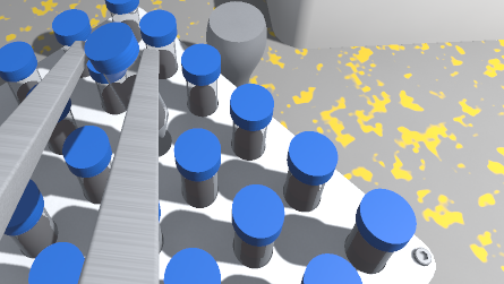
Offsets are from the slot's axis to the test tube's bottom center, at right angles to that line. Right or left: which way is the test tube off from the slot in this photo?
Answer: It's off to the right.
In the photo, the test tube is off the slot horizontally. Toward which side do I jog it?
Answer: The left side
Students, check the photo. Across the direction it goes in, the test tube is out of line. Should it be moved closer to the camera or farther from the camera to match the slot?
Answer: Farther
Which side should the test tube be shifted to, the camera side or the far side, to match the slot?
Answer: The far side, 5.6 mm.
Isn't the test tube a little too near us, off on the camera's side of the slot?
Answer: Yes
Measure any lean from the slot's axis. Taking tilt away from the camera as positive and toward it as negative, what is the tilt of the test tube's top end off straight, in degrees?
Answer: +4°
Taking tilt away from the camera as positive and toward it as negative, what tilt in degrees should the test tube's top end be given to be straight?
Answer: -4°
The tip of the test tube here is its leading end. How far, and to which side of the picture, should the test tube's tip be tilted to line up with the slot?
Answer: 12° to the left
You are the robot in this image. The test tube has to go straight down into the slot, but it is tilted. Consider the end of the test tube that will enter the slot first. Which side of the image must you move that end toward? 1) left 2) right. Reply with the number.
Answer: 1
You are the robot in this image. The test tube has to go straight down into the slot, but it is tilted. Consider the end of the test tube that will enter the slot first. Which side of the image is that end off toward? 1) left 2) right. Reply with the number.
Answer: 2
